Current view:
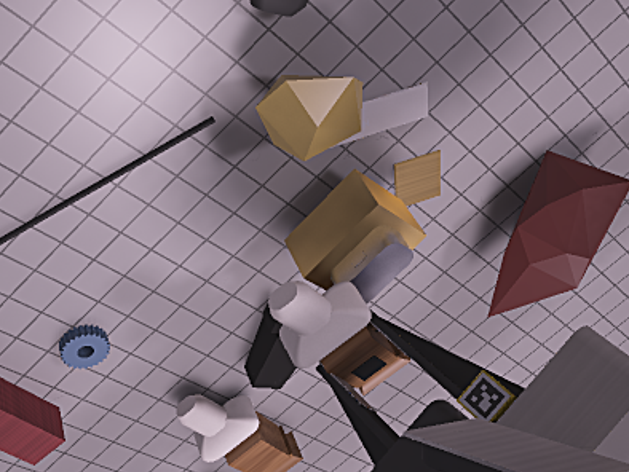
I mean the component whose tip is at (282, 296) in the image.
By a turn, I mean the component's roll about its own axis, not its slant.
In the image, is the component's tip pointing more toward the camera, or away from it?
toward
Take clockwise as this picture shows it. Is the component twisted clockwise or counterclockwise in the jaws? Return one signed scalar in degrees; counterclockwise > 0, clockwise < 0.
-14
